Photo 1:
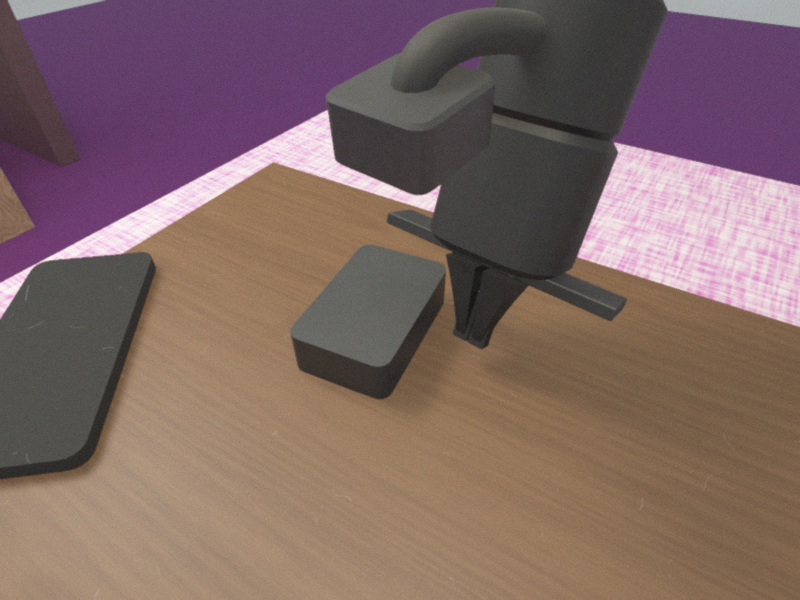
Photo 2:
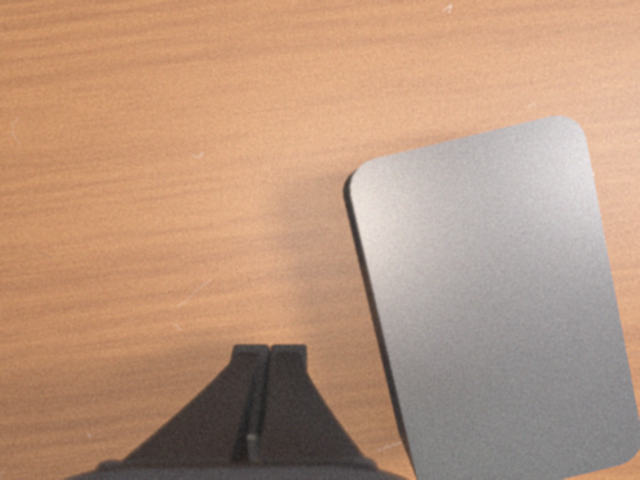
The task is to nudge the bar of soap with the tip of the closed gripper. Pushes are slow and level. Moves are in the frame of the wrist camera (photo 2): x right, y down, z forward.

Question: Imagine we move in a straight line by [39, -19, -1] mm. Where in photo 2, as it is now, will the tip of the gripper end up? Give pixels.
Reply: [422, 279]

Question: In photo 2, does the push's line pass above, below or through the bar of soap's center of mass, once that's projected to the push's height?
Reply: Above it

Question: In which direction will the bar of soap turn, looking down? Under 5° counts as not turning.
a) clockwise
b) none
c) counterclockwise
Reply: a

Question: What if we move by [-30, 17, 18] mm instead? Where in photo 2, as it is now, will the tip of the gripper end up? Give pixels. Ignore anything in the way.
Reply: [174, 398]

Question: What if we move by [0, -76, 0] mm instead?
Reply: [270, 58]

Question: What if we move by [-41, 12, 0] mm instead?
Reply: [110, 401]
